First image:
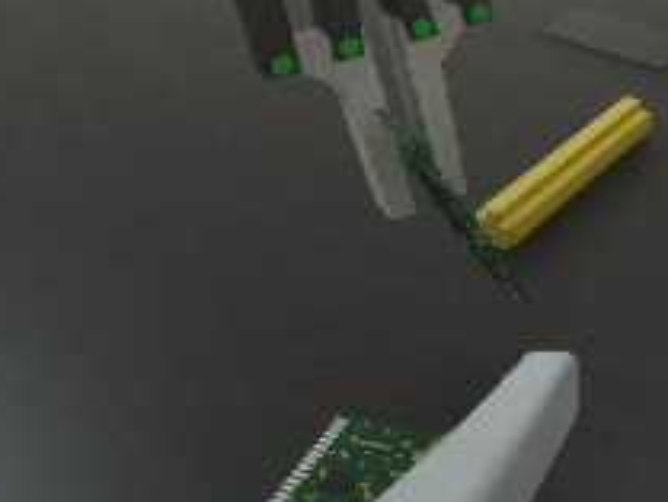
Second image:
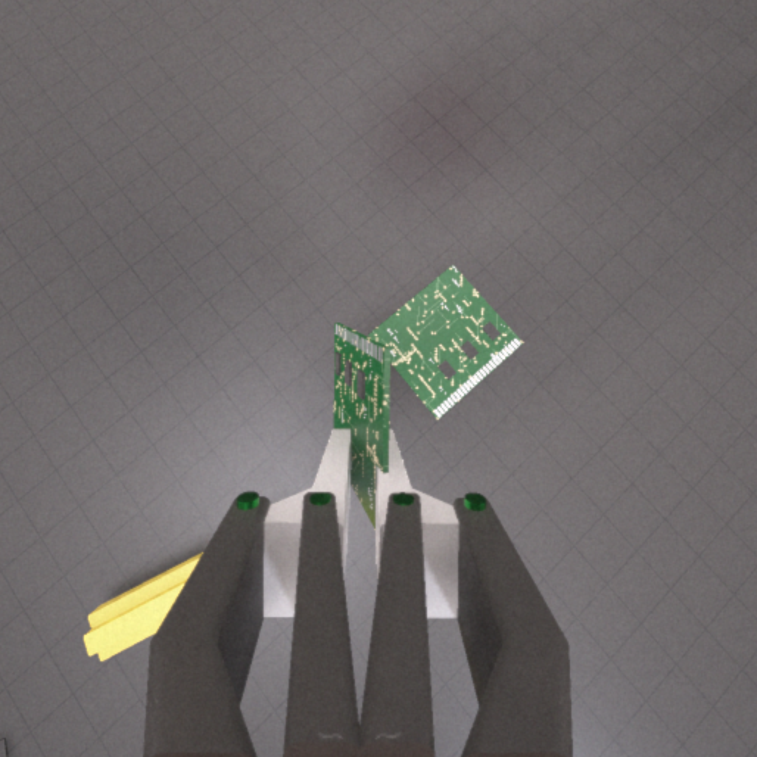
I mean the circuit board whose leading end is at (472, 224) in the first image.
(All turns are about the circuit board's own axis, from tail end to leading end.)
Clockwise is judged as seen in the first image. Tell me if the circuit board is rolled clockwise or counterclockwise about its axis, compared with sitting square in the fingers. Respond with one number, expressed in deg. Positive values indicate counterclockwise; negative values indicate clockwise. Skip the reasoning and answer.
17.3
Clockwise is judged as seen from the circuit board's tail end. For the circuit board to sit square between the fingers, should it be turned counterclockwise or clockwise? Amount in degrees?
17.3° counterclockwise
